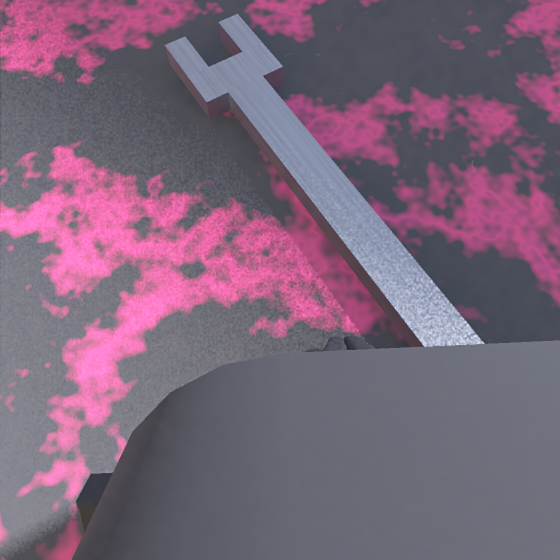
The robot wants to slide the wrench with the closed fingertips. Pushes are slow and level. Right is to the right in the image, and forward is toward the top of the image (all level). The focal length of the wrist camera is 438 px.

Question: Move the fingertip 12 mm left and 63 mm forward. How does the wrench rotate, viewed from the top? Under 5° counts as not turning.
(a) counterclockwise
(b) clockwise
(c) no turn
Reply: c
